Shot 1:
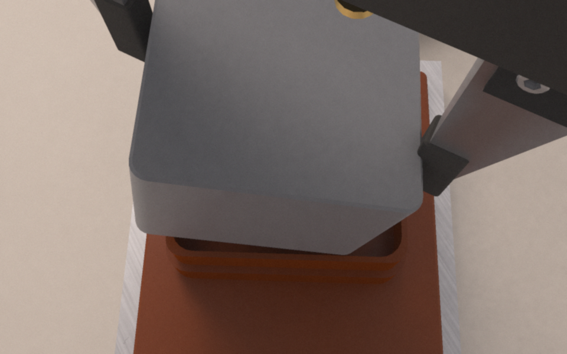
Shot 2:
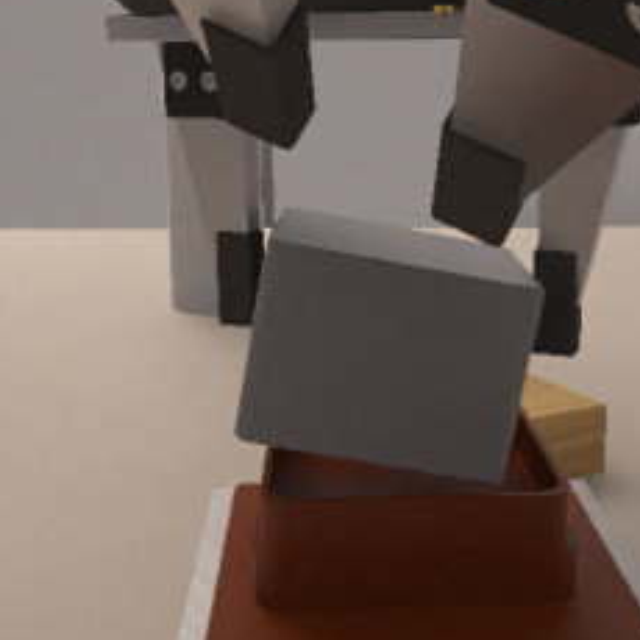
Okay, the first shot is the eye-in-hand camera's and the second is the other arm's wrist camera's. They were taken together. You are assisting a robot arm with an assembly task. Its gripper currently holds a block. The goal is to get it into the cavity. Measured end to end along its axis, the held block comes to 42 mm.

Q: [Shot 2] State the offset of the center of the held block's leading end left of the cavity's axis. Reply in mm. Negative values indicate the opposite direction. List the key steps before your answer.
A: Leading end at (367, 422), cavity at (406, 444)
Gap along the axis ≈ 6.3 mm
Pushed straight in, it lands at (367, 448)
Its miss has a component of 38.4 px left
Scale that way ≈ 4.37 px/mm
Offset = 38.4 / 4.37 = 8.8 mm
=> 8.8
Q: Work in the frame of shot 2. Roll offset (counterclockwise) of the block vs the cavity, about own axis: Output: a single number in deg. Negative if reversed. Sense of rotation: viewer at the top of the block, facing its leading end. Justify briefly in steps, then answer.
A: Across its leading end, its midline runs from (247, 401) to (486, 443)
Matched to the cavity, that would run from (247, 402) to (485, 441)
So it's rolled about 2° clockwise
=> -2
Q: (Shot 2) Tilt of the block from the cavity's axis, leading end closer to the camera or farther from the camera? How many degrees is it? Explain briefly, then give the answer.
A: If it were straight, the block would be seen about 72° from end-on
It's seen about 73° from end-on
Its top leans 73 - 72 = 1° farther from the camera, so its leading end points closer to the camera
=> 1° closer
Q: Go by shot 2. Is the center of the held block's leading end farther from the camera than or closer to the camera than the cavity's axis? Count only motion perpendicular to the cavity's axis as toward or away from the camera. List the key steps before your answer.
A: Shot 2: leading end at (367, 422), cavity at (406, 444)
Shot 1: leading end at (256, 142), cavity at (289, 146)
Let g be the gap along the axis, d the offset away from shot 2's camera, and s the offset to the right in shot 2
s ≈ -8.8 mm
In shot 2 it looks 5.1 mm out along the axis: 0.94 g + 0.34 d + 0.01 s = 5.1
In shot 1 it looks 0.5 mm out along the axis: 0.38 g + 0.92 d - 0.03 s = 0.5
Solving: g = 6.4 mm, d = -2.4 mm
=> closer
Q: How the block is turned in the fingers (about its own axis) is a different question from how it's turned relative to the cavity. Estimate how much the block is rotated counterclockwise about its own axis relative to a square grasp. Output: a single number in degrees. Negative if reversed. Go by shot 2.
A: 23
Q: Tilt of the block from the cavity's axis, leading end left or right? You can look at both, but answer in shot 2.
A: left
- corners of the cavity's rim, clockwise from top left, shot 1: (189, 47), (394, 54), (402, 257), (170, 250)
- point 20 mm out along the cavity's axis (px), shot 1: (291, 115)
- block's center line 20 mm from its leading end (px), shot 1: (270, 110)
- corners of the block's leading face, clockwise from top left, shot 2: (257, 369), (473, 407), (501, 486), (234, 440)
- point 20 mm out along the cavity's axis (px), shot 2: (406, 360)
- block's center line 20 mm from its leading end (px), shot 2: (384, 337)
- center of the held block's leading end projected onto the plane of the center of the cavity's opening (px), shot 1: (257, 151)
